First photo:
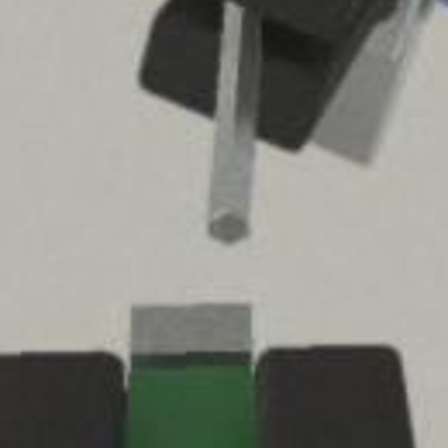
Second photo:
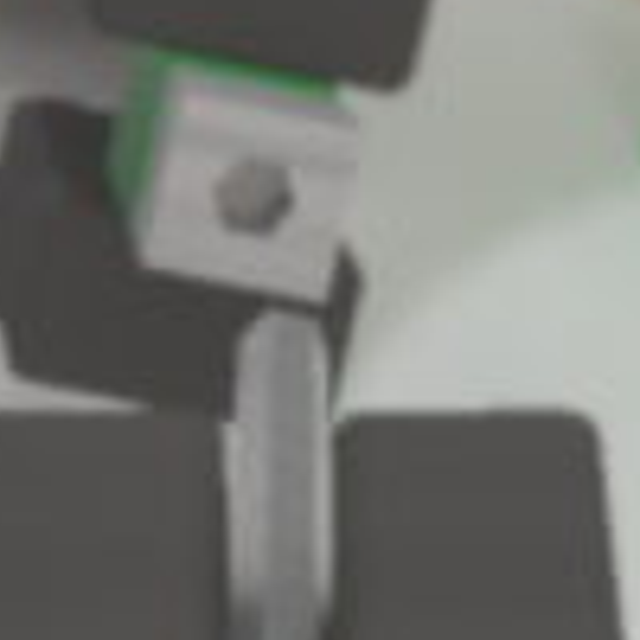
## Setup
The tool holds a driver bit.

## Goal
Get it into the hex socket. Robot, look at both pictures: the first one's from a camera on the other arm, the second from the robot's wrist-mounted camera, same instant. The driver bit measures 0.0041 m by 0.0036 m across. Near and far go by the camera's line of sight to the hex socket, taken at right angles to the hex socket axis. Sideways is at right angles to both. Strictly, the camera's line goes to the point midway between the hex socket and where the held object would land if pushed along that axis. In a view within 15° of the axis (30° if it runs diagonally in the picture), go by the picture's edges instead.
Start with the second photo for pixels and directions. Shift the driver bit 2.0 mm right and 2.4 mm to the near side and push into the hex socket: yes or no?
No. Swing the driver bit's back end 8° right, pivoting on its tip. Then make that move, and slide it straight in.

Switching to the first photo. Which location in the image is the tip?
[228, 229]

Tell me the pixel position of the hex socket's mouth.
[192, 356]

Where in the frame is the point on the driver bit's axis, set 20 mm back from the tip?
[238, 89]

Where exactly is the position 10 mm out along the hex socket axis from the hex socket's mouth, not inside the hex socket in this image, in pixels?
[191, 281]

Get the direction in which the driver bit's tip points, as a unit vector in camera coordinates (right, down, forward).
[-0.04, 0.52, -0.86]

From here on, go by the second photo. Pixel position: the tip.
[283, 349]

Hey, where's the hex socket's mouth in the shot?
[254, 197]

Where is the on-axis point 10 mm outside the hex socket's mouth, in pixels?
[279, 246]

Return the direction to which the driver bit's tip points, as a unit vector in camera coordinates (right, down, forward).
[0.01, -0.11, 0.99]

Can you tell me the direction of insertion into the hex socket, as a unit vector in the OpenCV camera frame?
[-0.12, -0.07, 0.99]

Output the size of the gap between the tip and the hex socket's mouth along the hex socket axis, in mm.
17.4

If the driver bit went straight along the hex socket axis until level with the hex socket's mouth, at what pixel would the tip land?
[239, 255]

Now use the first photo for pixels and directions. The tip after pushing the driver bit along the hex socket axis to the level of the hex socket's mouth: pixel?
[232, 355]

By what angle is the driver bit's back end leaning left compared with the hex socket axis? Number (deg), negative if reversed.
-4

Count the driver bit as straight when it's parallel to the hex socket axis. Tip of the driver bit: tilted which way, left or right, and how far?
4° to the left
